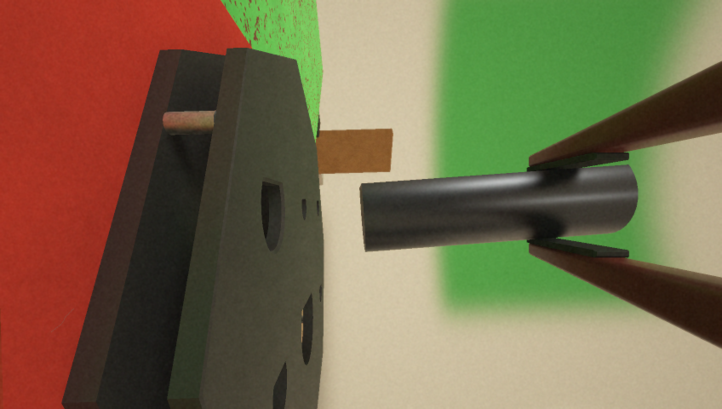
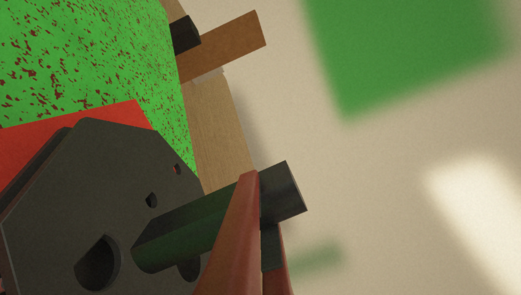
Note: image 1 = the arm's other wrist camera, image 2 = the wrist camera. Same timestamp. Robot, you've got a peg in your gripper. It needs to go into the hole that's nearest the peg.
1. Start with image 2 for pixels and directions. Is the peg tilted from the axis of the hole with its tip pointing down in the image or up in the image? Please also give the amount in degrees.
Down, 2°
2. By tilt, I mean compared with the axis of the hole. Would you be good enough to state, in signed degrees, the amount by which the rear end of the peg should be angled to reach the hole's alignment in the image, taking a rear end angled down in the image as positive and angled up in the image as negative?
+2°
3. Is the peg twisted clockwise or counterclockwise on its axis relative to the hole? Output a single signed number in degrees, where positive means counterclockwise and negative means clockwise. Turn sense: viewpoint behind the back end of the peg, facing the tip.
0
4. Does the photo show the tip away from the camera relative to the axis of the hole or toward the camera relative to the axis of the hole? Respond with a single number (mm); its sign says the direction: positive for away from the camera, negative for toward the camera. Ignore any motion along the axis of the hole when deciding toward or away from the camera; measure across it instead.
0.7
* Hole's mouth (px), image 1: (274, 207)
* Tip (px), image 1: (361, 209)
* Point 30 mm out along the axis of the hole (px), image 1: (372, 204)
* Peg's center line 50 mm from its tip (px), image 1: (521, 198)
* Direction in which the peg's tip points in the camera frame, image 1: [-1.00, 0.07, -0.03]
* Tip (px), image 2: (150, 244)
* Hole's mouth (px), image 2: (101, 260)
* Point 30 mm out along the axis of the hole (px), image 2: (154, 240)
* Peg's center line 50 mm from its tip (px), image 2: (244, 204)
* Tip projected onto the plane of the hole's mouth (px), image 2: (103, 262)
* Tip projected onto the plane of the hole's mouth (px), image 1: (274, 212)
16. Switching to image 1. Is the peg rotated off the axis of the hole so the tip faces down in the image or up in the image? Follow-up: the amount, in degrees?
Down, 2°
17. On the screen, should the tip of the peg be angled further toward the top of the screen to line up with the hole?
Yes
